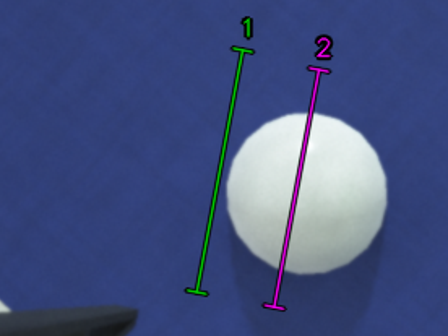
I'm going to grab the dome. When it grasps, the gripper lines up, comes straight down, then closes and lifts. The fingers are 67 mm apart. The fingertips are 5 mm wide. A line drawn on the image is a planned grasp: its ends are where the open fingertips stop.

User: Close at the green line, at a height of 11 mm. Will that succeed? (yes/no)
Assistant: no
